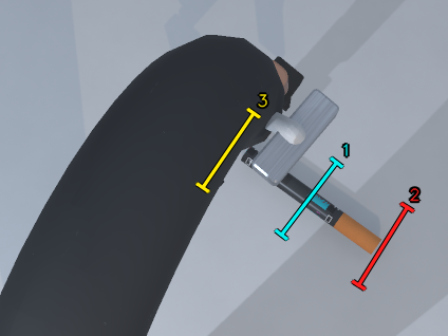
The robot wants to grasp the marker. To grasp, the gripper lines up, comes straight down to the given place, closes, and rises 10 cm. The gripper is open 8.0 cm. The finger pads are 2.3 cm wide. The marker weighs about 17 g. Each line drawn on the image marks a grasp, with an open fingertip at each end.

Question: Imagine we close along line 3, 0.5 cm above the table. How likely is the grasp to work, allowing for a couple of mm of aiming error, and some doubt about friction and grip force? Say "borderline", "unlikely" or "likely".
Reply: unlikely
